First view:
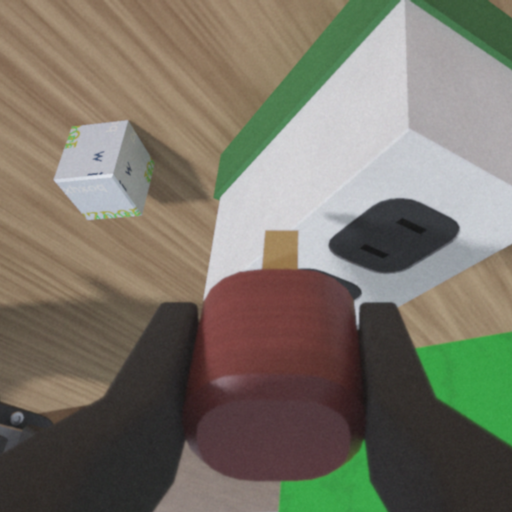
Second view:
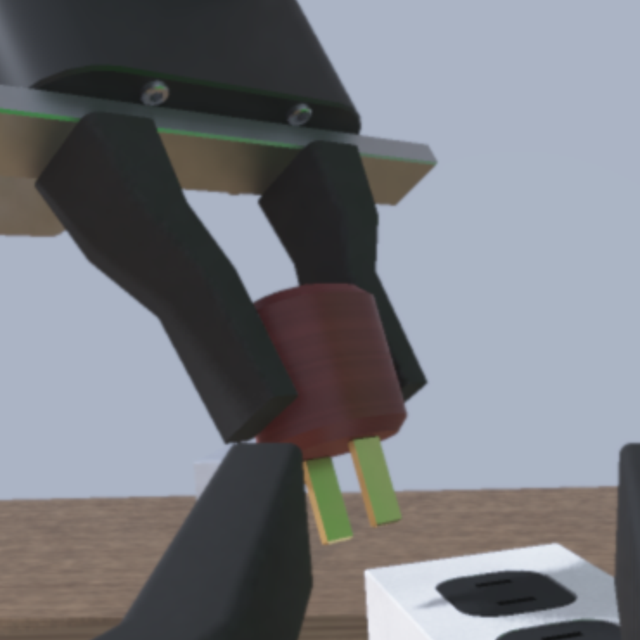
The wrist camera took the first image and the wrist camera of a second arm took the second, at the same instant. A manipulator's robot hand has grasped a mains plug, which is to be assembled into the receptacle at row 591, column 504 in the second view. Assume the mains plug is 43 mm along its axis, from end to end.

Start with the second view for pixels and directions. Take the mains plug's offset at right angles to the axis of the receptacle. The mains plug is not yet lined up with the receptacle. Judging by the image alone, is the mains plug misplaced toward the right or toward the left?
Toward the left

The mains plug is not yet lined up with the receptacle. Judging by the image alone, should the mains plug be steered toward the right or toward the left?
Toward the right

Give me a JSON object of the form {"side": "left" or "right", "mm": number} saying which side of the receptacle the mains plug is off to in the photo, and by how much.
{"side": "left", "mm": 25}

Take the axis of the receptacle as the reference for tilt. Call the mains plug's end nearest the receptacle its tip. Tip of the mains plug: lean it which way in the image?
Left

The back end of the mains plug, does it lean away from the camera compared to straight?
Yes

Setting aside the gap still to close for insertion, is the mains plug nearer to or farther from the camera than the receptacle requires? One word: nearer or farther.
nearer
